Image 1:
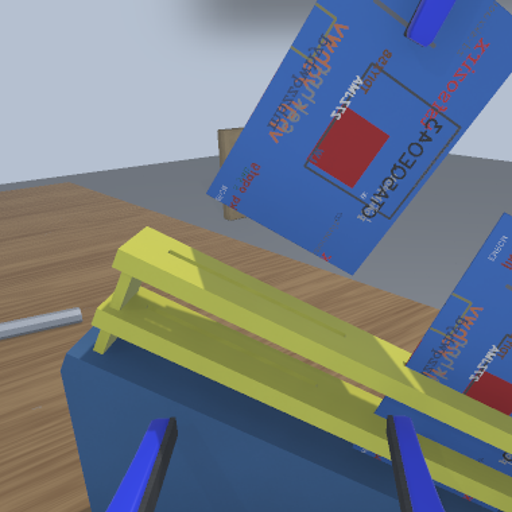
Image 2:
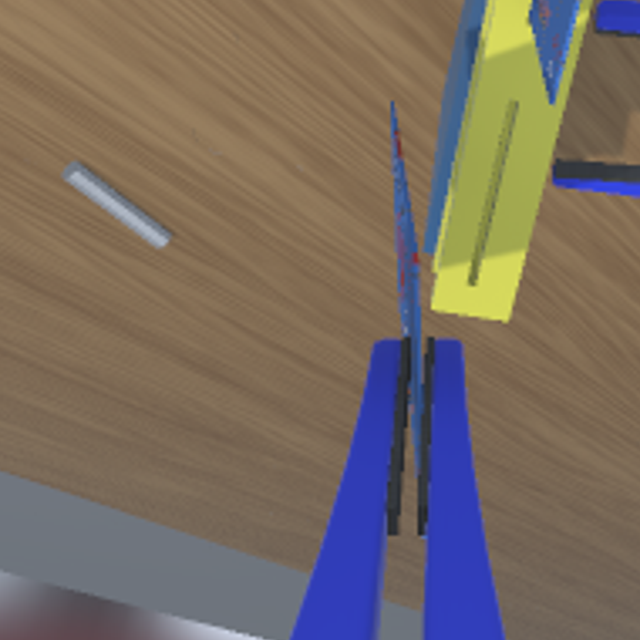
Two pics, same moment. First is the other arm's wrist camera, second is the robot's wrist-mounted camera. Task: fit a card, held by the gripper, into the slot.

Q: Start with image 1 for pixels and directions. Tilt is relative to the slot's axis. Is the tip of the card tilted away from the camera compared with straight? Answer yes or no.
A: yes
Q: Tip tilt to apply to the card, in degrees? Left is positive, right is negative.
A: -8°
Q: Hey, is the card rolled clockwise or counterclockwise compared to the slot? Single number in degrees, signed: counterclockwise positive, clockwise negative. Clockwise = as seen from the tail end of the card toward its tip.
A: 11
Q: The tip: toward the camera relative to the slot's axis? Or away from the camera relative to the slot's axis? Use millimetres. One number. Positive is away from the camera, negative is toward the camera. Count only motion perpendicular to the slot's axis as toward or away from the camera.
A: 24.3
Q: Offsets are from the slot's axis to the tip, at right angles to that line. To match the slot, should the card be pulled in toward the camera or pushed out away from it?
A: Pulled in
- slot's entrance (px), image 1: (259, 294)
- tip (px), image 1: (283, 236)
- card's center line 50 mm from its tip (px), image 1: (376, 98)
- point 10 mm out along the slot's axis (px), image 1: (273, 265)
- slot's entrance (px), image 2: (491, 198)
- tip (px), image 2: (396, 205)
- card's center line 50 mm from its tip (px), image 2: (407, 300)
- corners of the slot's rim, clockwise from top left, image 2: (509, 99), (519, 101), (475, 286), (466, 284)
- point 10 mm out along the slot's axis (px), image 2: (492, 216)
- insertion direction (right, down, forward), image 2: [-0.02, -0.47, 0.88]
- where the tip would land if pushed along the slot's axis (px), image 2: (399, 185)
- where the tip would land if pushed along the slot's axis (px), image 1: (269, 265)
